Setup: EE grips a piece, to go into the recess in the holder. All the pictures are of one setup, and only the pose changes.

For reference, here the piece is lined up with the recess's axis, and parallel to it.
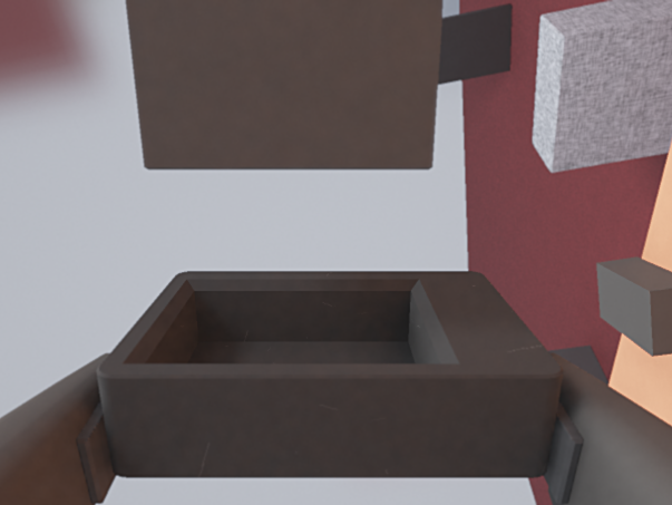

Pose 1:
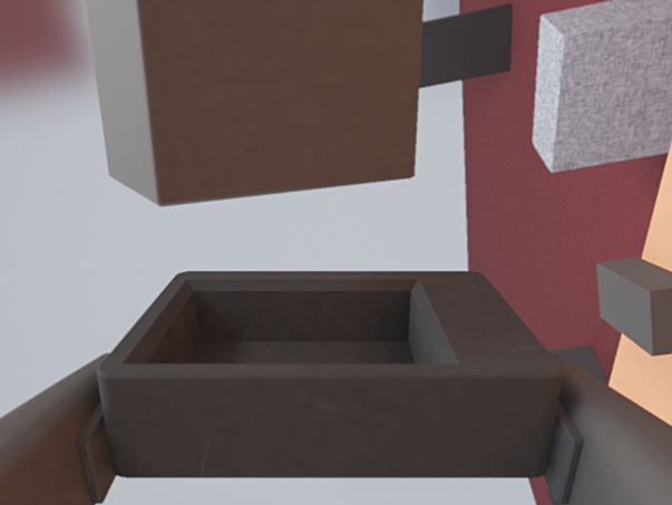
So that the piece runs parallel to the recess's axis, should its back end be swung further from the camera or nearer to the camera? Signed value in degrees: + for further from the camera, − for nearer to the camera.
0.0
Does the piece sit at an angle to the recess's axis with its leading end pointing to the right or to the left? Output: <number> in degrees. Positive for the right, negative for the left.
0.0
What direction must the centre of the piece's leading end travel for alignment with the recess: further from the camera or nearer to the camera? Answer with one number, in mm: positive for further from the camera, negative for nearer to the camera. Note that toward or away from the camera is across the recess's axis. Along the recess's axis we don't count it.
3.5
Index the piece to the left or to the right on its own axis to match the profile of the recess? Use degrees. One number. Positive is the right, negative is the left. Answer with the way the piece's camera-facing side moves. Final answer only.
-33.2
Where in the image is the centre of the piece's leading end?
[261, 178]
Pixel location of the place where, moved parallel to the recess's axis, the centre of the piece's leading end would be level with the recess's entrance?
[267, 322]

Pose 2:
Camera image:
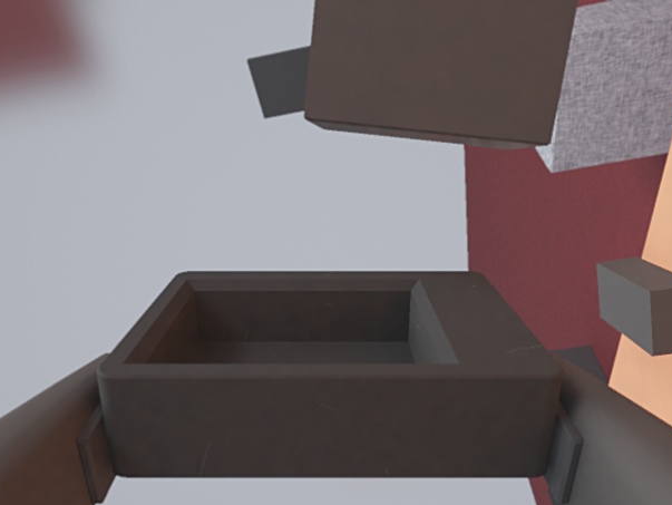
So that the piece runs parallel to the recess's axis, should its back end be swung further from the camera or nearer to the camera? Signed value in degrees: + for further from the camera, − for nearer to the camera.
-6.9
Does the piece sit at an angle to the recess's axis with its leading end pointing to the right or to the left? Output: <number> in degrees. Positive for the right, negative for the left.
-5.8
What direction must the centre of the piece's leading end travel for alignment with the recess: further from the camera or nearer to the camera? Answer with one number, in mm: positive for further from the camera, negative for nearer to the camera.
-16.2
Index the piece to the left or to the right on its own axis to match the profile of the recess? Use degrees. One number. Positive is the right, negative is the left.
6.3
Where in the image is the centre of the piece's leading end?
[419, 136]
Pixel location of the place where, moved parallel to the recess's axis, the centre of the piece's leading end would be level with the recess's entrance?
[411, 285]

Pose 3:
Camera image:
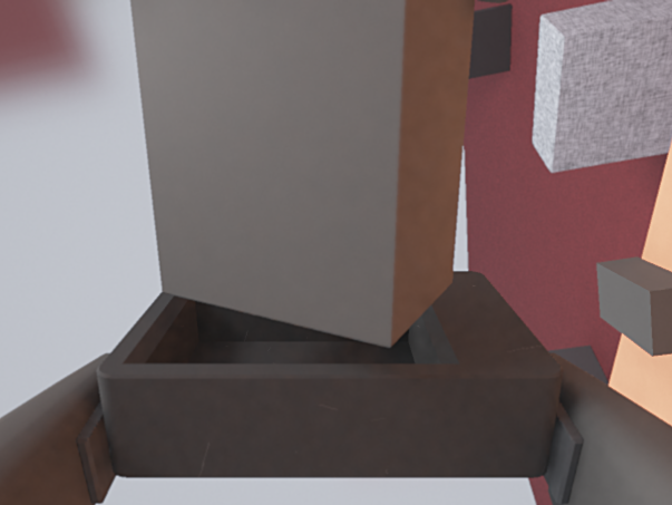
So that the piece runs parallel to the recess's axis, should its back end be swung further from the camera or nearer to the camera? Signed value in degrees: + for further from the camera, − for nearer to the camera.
0.0
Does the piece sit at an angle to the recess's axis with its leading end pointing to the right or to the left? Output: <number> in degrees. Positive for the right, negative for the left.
0.0
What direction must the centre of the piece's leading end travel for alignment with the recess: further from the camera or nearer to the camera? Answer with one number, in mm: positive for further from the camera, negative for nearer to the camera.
5.6
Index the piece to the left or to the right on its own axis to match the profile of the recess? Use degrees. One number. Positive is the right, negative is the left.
28.9
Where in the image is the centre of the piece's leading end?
[310, 289]
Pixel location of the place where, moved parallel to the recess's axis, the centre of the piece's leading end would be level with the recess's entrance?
[311, 325]
